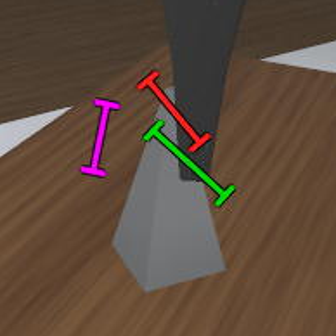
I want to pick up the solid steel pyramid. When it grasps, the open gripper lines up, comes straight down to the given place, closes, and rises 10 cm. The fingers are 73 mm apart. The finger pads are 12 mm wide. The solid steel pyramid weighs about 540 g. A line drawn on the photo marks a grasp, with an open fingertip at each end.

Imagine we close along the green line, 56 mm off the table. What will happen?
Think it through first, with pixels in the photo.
Open fingertips: (153, 130) and (224, 195)
Way in: clear.
The fingers overlap it by 37 mm from their tips.
Width at the pads: 20 mm
Once gripped, the pads press on it about 10° from head-on.
Weight: about 540 g
Center of mass: (168, 215), 6 mm horizontally from the middle of where it's gripped
The pads can hold that.
Answer: It's held firmly, and lifts cleanly.
